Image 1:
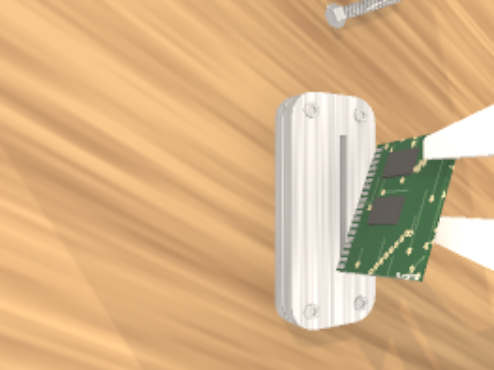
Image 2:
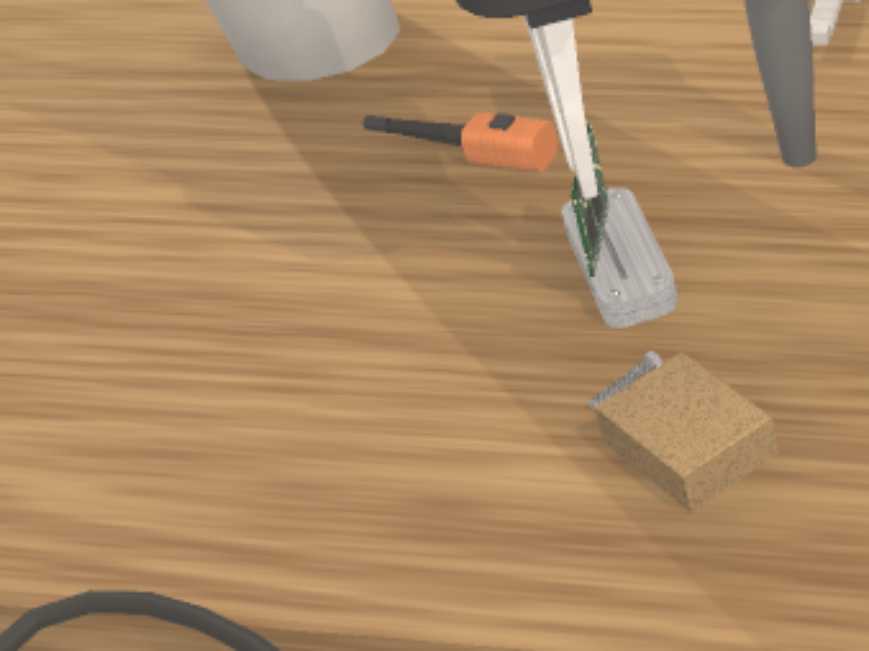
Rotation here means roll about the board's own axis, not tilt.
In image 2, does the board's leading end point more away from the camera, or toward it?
away

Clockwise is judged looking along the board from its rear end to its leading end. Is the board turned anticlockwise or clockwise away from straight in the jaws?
clockwise

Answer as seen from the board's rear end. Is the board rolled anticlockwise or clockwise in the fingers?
clockwise
